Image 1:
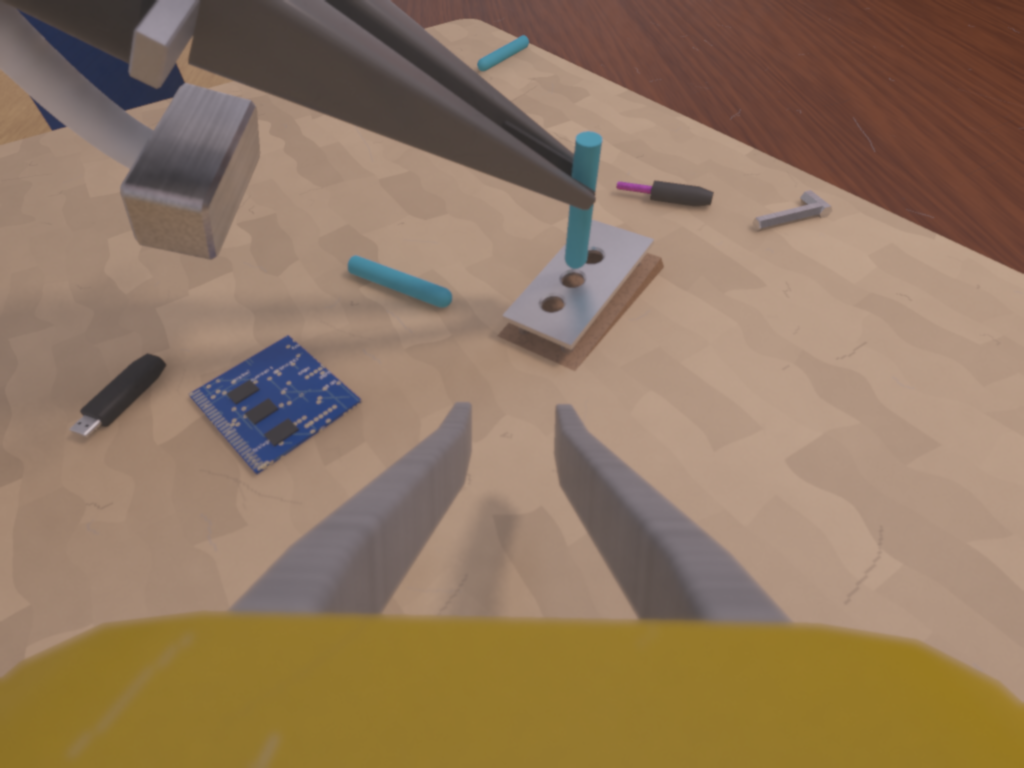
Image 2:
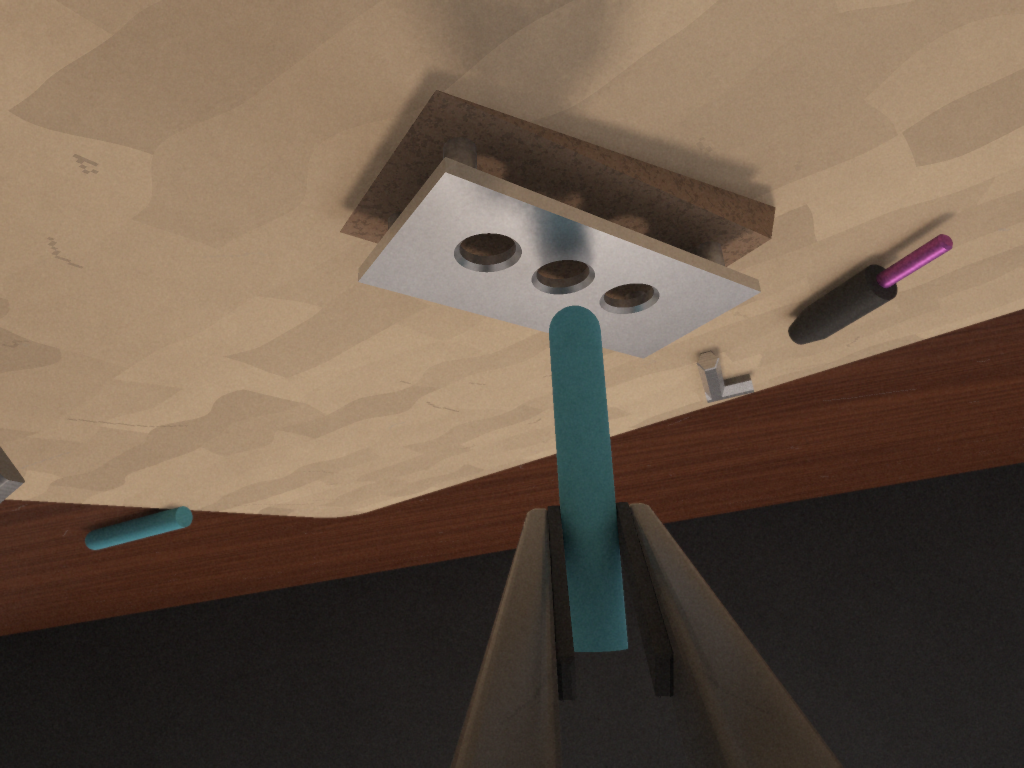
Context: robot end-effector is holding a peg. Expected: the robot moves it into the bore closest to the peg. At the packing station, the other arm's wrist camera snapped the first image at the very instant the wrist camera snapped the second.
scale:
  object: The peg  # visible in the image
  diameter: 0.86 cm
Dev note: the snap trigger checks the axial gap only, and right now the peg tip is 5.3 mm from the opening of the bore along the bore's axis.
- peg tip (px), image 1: [574, 266]
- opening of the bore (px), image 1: [572, 278]
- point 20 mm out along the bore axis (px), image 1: [570, 238]
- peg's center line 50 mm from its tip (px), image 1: [587, 149]
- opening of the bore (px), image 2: [563, 277]
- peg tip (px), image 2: [572, 307]
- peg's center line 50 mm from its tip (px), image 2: [596, 621]
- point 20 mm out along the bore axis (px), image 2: [573, 385]
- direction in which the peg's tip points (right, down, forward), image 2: [-0.05, -0.96, 0.28]
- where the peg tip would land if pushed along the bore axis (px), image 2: [570, 280]
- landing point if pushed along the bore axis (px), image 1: [575, 276]
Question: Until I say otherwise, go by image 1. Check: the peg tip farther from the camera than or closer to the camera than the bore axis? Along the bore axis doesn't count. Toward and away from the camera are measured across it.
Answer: farther
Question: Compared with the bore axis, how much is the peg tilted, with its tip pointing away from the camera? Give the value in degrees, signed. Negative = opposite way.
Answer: 0
